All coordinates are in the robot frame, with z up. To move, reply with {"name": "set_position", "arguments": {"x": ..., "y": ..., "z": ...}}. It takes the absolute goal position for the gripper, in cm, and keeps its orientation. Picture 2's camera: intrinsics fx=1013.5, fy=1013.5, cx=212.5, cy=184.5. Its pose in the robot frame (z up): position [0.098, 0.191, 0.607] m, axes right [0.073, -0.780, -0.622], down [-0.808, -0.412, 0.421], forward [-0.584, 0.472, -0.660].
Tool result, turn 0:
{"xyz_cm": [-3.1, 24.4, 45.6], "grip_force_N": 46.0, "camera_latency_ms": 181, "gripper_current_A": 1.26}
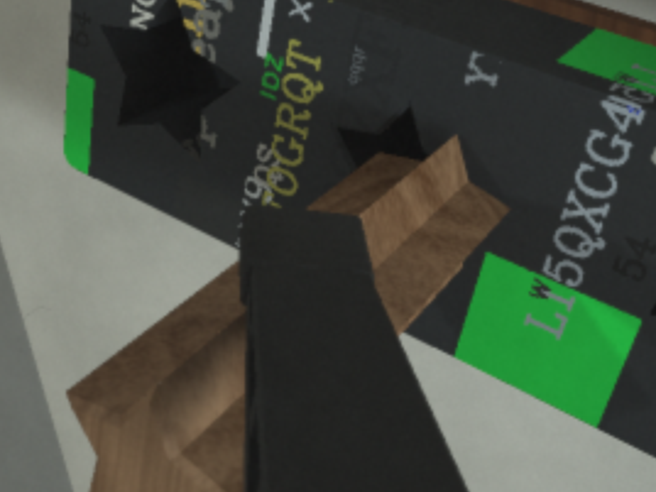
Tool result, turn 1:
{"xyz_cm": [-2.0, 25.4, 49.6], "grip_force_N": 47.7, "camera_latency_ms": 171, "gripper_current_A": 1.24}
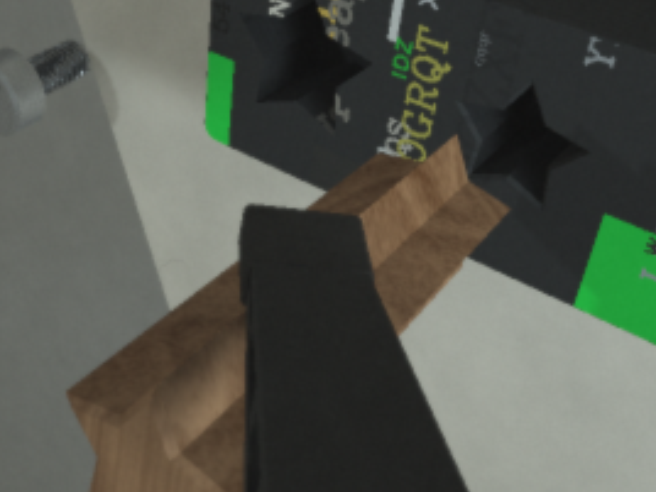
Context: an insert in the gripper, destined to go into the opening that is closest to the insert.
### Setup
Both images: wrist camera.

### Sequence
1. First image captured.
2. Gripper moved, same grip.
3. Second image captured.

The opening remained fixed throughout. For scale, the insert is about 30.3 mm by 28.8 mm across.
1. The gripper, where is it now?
[-2.0, 25.4, 49.6]
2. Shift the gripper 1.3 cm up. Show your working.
Now at [-2.0, 25.4, 49.6]
Move by [0.0, 0.0, 1.3]
x: -2.0 + 0.0 = -2.0
y: 25.4 + 0.0 = 25.4
z: 49.6 + 1.3 = 50.9
Final answer: {"name": "set_position", "arguments": {"x": -2.0, "y": 25.4, "z": 50.9}}
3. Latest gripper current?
1.24 A
